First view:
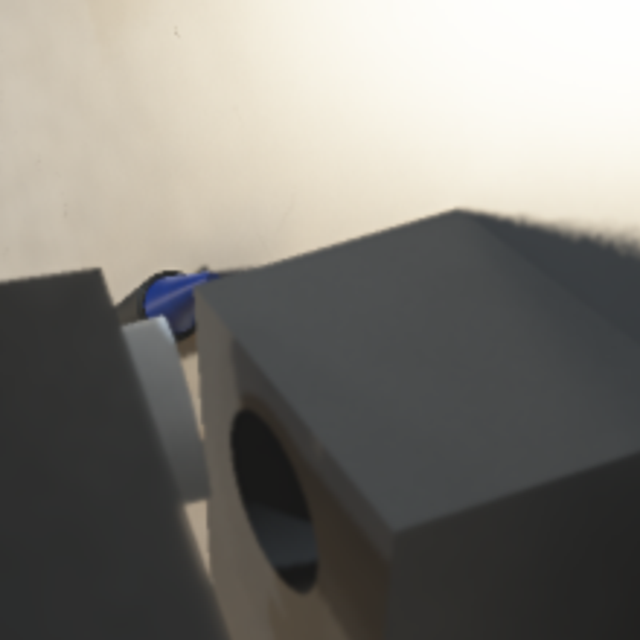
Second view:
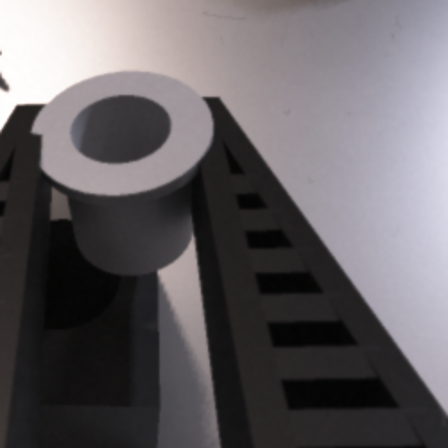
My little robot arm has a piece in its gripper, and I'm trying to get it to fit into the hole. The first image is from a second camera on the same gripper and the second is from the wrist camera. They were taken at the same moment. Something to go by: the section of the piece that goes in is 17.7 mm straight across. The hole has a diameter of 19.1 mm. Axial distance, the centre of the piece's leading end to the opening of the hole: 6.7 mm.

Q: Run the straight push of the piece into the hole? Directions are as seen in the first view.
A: No. Tilt the piece's rear end 4 degrees down in the image and 11 degrees towards the camera, pivoting on its leading end. Move the piece 11.0 mm down in the image and 5.1 mm away from the camera. Then push it straight in.
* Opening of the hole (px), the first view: [271, 501]
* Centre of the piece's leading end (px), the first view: [185, 407]
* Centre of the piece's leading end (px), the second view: [133, 227]
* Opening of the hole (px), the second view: [59, 271]
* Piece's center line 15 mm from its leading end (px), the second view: [124, 156]
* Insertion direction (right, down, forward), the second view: [0.06, 0.58, 0.82]
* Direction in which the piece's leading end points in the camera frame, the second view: [0.14, 0.71, 0.69]
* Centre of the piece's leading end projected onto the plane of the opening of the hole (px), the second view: [134, 249]
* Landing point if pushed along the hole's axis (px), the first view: [251, 387]
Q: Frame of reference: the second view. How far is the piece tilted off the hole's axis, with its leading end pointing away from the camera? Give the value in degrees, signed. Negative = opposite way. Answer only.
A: -11
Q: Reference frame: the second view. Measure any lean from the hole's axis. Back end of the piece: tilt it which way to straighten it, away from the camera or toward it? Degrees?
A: Toward the camera, 11°
